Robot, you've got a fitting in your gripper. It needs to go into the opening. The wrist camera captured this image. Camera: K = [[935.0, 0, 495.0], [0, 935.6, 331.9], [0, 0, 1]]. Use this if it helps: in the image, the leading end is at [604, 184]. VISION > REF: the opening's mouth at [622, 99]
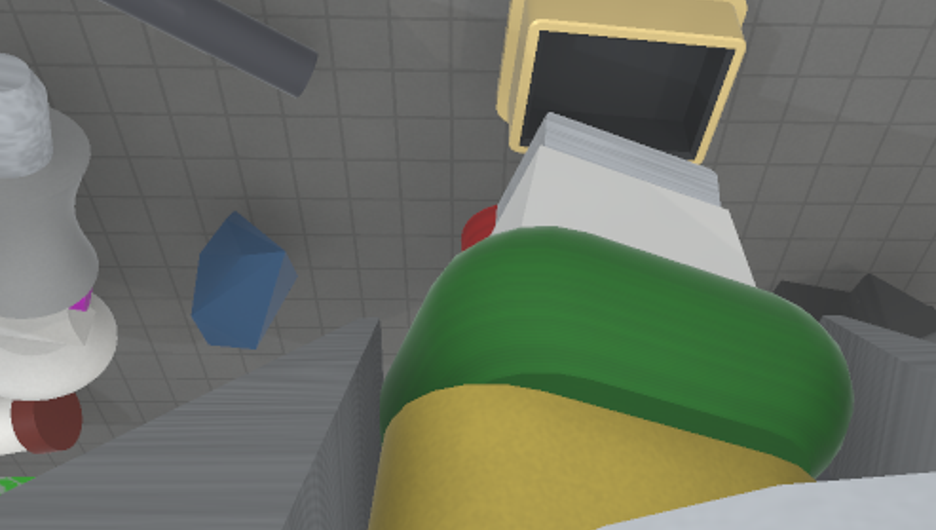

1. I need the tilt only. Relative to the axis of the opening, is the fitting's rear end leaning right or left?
Left

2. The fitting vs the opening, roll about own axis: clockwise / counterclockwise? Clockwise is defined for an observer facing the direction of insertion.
Clockwise

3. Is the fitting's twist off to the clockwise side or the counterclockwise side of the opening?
clockwise

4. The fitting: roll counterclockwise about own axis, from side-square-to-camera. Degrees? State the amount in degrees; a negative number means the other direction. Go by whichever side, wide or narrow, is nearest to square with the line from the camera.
-26

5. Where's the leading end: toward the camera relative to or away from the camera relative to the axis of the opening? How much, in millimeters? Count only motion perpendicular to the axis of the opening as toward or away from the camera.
Away, 6.3 mm

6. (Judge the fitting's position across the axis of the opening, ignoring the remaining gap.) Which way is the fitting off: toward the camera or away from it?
Away from the camera, 6.3 mm.

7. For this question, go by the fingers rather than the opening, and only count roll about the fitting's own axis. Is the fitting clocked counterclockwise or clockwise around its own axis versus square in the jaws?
Clockwise
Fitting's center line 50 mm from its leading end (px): [603, 442]
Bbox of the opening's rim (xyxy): [525, 36, 728, 156]
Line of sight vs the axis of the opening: 38°
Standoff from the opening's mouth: 12.9 mm
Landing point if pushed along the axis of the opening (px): [597, 133]
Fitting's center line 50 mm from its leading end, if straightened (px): [638, 440]
